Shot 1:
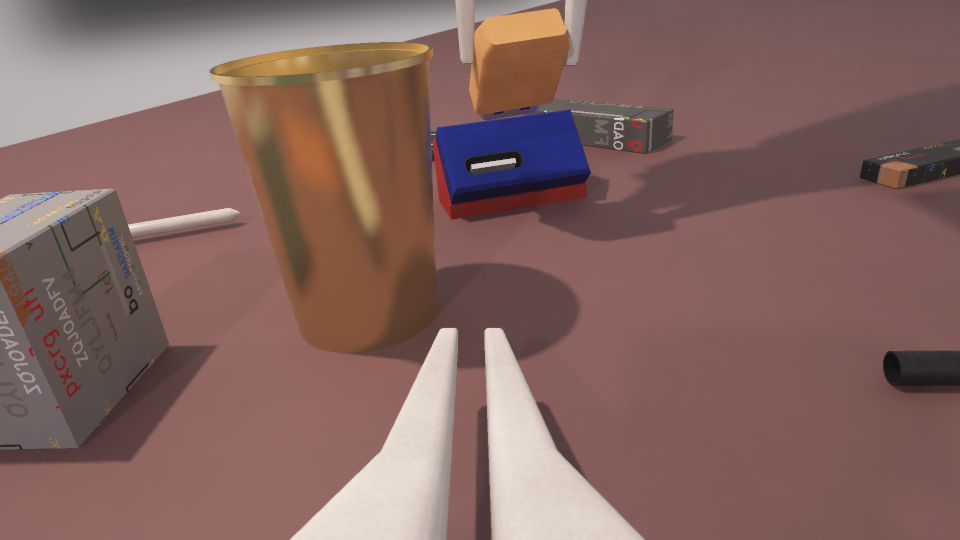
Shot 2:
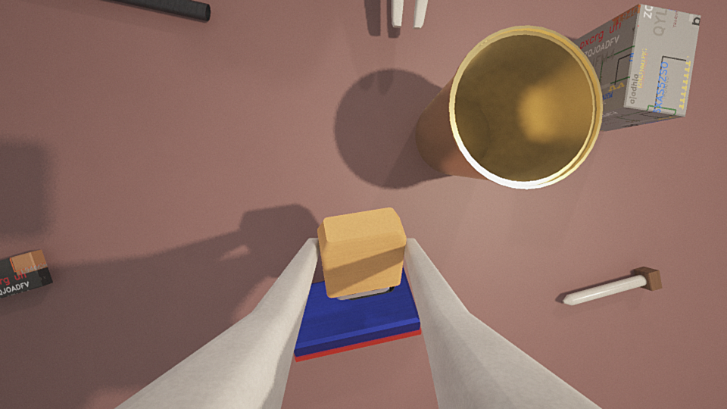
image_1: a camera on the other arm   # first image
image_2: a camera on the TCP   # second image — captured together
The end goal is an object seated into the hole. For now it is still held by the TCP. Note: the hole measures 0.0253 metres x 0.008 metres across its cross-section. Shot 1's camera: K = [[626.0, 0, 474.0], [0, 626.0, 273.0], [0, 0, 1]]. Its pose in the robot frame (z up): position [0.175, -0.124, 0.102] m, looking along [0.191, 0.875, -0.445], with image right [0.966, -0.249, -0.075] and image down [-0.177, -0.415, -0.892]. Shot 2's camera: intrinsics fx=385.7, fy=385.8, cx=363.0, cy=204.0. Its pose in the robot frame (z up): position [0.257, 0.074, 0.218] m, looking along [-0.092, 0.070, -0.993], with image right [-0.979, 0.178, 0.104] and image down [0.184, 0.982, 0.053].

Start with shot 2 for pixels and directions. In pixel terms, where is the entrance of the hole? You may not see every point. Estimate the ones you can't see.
(369, 288)
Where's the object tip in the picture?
(361, 288)
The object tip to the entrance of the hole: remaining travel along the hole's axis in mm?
22 mm
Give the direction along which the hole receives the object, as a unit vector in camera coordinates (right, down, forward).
[0.05, 0.66, 0.75]
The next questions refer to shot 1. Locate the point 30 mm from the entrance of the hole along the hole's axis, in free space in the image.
(506, 124)
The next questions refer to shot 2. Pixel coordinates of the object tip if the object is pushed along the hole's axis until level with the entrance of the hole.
(364, 311)
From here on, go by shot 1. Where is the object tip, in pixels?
(508, 108)
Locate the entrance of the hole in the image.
(494, 162)
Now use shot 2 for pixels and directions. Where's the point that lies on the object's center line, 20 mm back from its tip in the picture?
(361, 264)
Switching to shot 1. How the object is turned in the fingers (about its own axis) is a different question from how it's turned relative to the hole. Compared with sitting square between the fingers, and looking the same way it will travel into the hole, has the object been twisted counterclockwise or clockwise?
counterclockwise
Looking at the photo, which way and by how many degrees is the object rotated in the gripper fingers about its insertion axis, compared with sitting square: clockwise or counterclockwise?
counterclockwise, 12°
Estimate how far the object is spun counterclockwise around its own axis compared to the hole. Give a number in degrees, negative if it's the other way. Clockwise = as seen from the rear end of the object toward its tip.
0
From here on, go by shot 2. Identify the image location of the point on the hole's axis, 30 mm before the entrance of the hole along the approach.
(367, 256)
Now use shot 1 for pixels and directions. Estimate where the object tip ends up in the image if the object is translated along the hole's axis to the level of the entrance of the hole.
(499, 138)
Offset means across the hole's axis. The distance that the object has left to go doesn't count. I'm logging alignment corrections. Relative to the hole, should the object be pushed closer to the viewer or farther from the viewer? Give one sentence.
It should be pushed closer to the viewer.
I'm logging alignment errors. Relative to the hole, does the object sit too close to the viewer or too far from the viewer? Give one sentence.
It sits too far from the viewer.
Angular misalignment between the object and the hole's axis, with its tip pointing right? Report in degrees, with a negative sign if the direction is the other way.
3
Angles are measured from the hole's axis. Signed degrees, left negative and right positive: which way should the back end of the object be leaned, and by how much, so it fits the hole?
+3°
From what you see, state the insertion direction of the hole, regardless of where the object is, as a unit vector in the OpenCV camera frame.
[-0.12, 0.33, 0.93]
